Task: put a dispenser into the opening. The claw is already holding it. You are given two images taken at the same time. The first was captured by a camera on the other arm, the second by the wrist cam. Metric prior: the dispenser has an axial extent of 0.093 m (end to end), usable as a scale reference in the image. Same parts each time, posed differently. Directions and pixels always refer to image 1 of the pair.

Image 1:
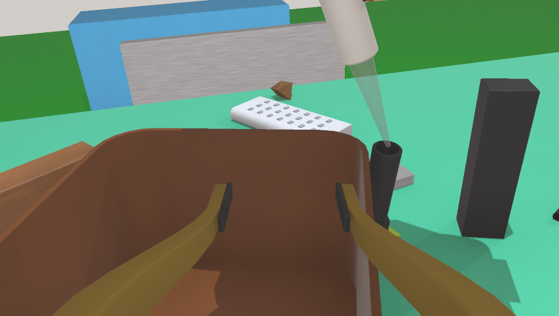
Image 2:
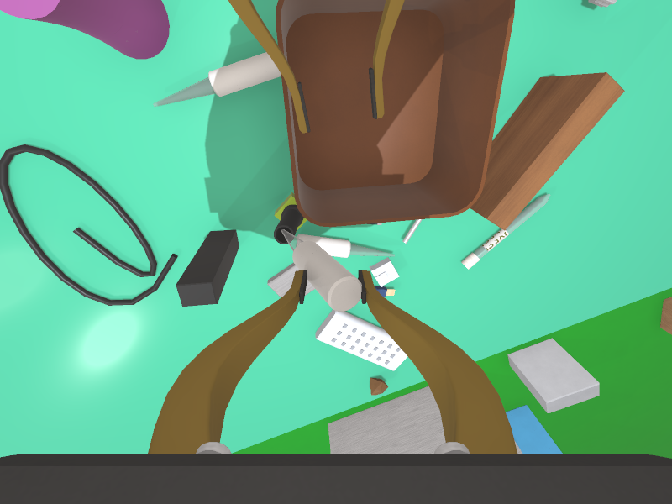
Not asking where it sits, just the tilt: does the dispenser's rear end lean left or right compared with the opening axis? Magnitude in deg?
24.5° left

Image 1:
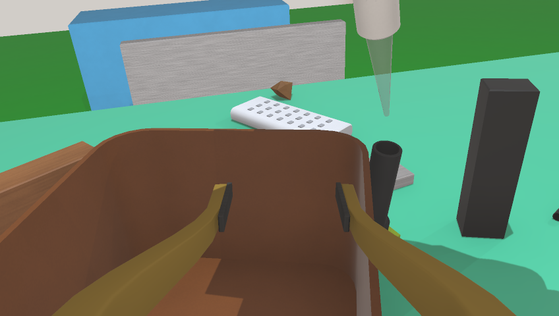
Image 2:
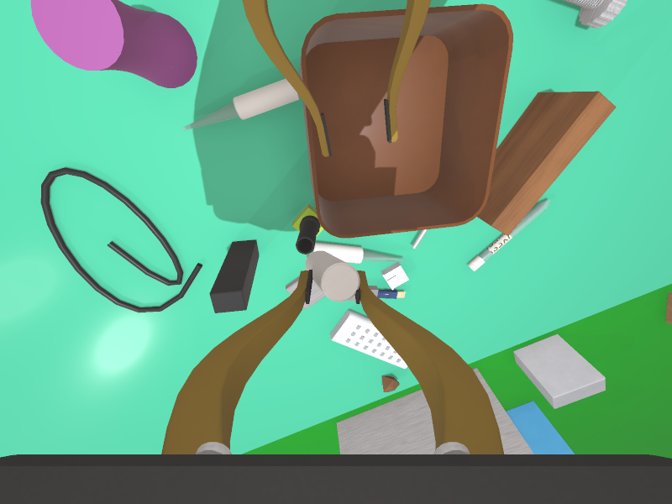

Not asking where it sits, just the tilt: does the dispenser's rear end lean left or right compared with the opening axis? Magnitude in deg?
11.6° left

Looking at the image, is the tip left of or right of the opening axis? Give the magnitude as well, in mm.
3.3 mm left

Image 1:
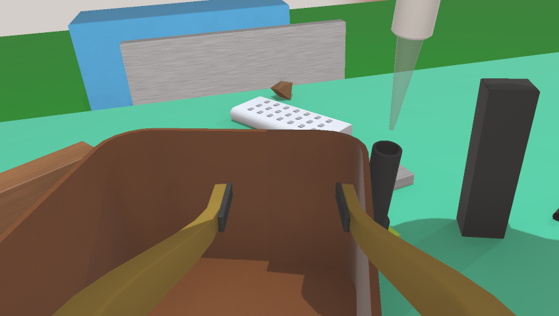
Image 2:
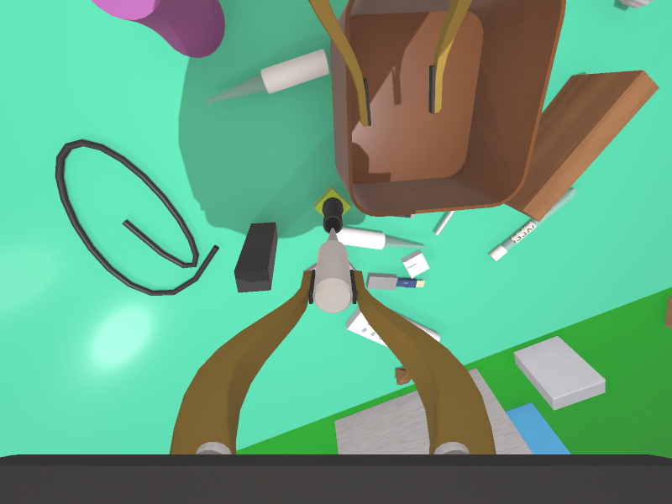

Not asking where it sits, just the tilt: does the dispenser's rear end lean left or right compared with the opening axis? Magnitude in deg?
0.0°

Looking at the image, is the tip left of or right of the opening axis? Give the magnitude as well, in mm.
0.0 mm

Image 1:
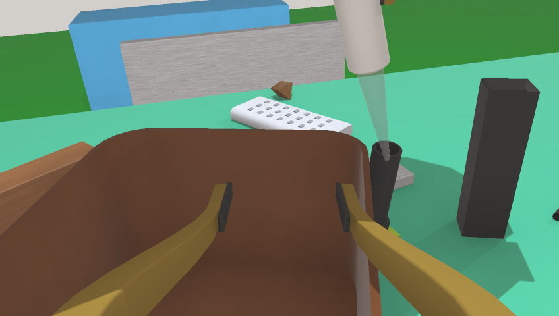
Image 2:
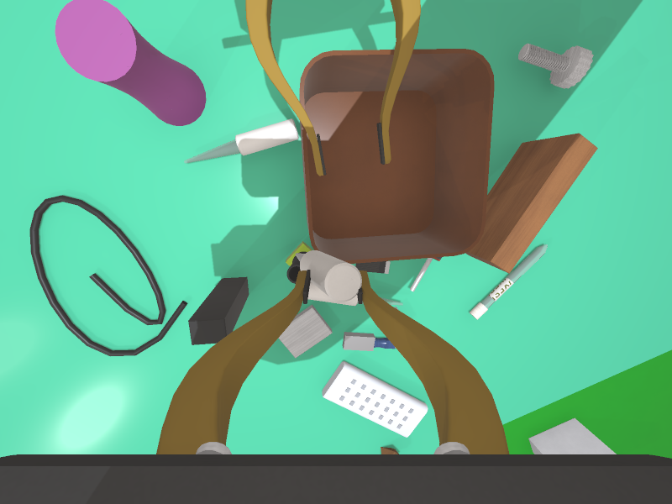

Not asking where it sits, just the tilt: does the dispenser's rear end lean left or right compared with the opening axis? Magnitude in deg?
18.1° left

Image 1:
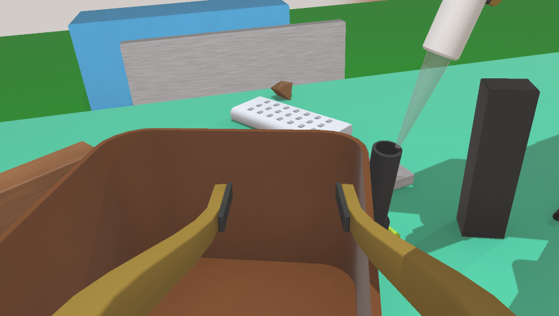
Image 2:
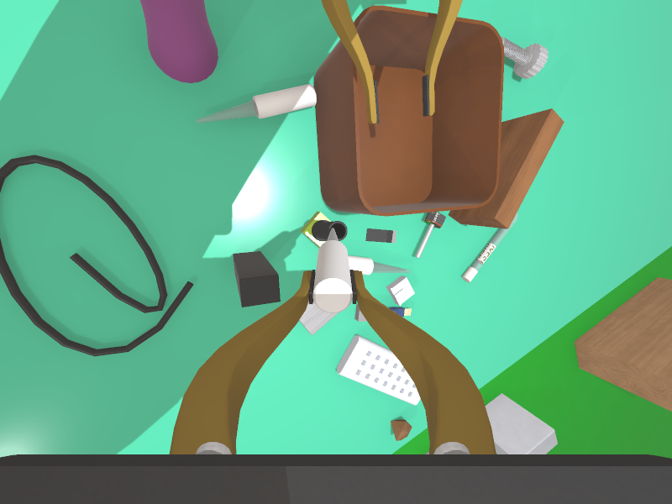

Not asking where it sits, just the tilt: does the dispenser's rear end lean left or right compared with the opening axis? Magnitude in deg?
11.6° right

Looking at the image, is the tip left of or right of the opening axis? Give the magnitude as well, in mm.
4.3 mm right

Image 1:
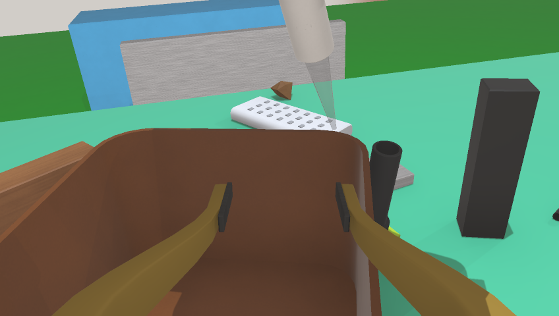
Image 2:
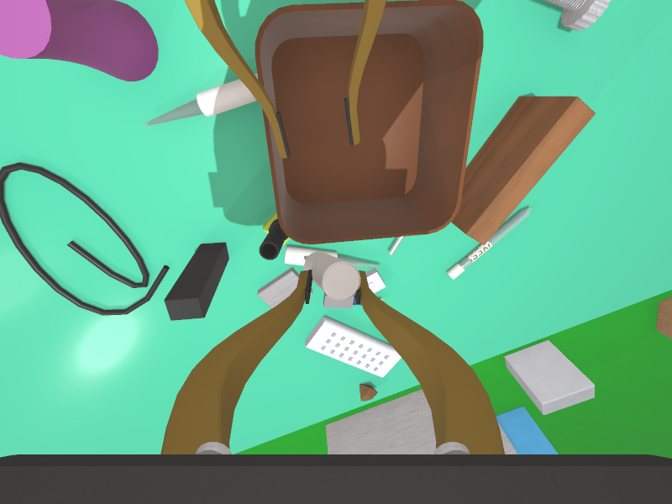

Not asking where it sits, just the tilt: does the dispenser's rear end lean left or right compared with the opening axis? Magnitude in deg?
13.5° left

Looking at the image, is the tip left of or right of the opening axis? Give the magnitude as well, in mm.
26.2 mm left
